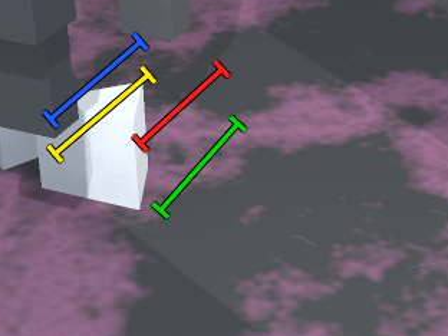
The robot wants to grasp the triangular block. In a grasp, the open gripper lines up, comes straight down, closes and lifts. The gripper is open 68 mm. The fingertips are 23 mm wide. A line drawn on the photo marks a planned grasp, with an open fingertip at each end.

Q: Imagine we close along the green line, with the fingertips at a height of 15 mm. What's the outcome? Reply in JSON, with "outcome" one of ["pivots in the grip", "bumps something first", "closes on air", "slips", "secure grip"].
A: {"outcome": "closes on air"}
